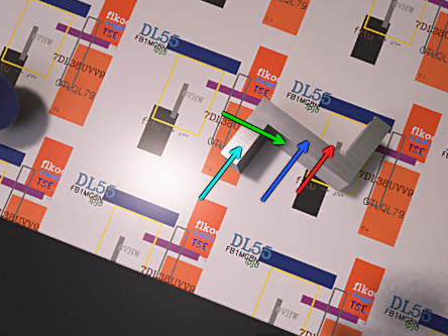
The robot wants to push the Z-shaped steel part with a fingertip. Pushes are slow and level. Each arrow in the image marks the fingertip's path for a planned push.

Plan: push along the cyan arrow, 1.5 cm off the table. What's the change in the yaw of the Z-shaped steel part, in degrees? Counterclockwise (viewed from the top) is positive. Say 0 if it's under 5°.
-12
